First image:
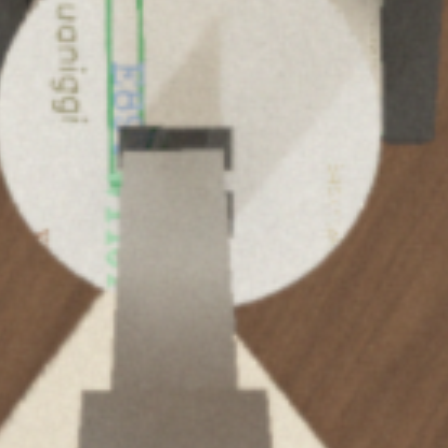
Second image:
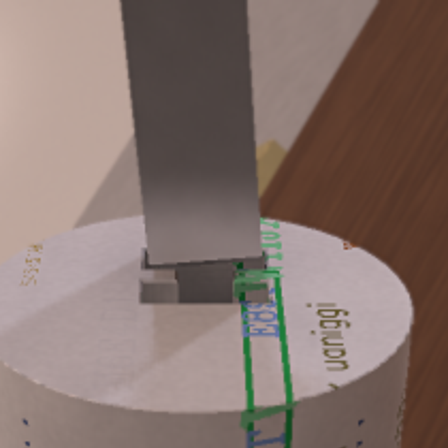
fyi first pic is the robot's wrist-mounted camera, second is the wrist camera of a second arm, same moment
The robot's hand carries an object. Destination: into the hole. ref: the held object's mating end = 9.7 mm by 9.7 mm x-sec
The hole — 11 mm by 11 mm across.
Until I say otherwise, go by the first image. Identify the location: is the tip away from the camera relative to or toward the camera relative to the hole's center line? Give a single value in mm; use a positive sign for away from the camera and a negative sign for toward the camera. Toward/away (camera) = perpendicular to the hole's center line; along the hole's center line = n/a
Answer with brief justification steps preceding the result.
The first image: tip at (173, 195), hole at (175, 181)
The second image: tip at (205, 244), hole at (205, 274)
Let g be the gap along the axis, d the offset away from the first image's camera, and s the offset to the right in the first image
s ≈ 0.1 mm
In the first image it looks 1.4 mm out along the axis: 0.35 g + 0.94 d = 1.4
In the second image it looks 2.6 mm out along the axis: 0.9 g + 0.42 d + 0.09 s = 2.6
Solving: g = 2.6 mm, d = 0.5 mm
So: 0.5
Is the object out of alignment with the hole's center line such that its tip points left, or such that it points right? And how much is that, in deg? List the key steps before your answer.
Tip at (173, 195)
50 mm back along its center line: (174, 419)
If it were straight, that would be at (121, 418)
The difference has a component of 52.4 px right
At about 12.82 px/mm, that's 52.4 / 12.82 = 4.1 mm
Its rear end leans asin(4.1 / 50) = 5° that way, so its tip points left
So: Left, 5°
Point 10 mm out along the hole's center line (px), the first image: (167, 217)
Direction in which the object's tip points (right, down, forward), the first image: [0.00, -0.50, 0.86]
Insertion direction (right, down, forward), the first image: [0.08, -0.50, 0.86]
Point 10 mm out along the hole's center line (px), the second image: (205, 165)
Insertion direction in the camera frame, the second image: [0.00, 0.80, 0.60]
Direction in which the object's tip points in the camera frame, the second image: [0.08, 0.80, 0.59]
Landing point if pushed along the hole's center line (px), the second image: (205, 271)
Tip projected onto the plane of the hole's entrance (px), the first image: (175, 186)
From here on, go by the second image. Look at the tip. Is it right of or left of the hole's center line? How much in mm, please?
0.0 mm
